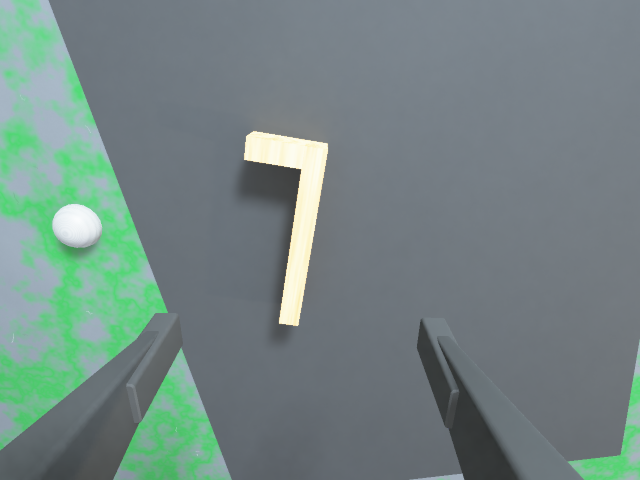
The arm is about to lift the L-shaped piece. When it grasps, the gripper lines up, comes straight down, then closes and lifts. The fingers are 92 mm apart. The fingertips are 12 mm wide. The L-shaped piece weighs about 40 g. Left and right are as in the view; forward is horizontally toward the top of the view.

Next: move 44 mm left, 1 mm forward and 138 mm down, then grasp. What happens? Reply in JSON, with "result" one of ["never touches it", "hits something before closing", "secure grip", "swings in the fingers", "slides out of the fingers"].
{"result": "hits something before closing"}
